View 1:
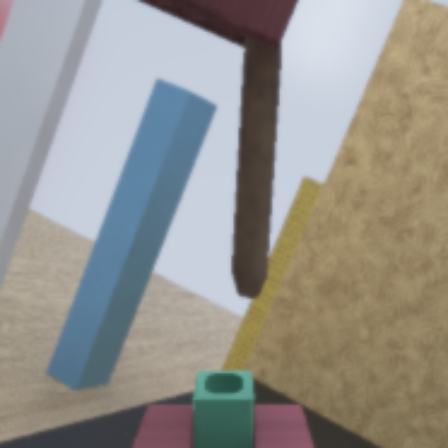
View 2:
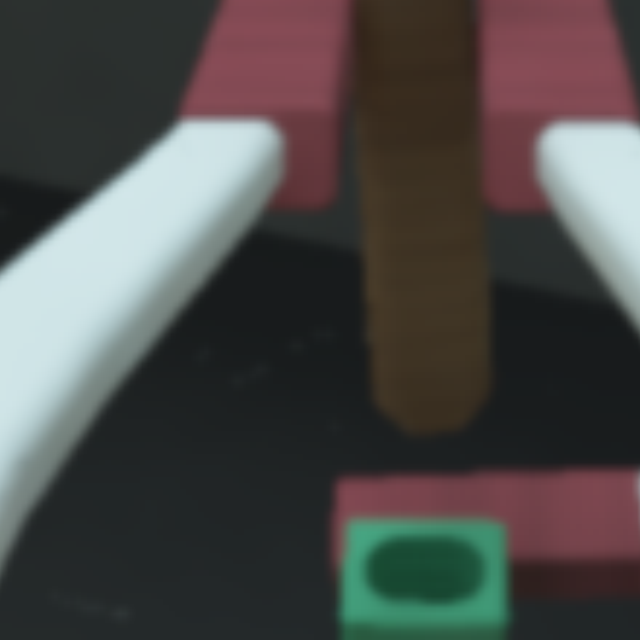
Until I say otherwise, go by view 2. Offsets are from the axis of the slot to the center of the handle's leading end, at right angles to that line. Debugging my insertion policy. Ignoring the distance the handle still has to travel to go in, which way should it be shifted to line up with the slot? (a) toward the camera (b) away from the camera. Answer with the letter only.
a
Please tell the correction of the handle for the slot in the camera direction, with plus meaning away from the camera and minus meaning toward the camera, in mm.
-4.6 mm
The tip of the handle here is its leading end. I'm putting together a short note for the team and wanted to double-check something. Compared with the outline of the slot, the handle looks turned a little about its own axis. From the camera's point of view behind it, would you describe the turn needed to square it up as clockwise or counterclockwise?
Clockwise
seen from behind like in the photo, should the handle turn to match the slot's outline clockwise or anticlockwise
clockwise
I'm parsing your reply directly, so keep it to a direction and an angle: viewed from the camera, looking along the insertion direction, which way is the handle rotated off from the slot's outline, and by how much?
counterclockwise 7°
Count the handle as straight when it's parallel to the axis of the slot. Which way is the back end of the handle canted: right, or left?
It's canted left.
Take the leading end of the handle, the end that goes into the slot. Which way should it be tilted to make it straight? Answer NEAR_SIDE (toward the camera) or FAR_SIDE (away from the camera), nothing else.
FAR_SIDE
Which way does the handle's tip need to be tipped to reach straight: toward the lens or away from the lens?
Away from the lens, by 3°.
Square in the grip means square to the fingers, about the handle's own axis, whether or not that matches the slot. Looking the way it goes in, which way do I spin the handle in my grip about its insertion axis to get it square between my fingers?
Clockwise
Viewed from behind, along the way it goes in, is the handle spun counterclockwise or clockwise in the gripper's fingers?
counterclockwise
